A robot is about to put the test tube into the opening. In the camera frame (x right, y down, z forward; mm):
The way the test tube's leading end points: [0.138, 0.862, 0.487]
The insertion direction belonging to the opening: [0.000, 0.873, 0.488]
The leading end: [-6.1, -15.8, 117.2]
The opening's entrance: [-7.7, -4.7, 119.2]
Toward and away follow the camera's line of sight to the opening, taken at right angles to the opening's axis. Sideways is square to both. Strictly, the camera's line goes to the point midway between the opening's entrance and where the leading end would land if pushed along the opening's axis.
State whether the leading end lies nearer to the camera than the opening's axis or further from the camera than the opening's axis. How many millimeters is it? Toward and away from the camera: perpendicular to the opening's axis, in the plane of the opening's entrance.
Further, 4 mm
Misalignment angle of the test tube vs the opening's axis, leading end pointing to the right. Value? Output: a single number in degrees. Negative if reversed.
7.9
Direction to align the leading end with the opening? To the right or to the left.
Left
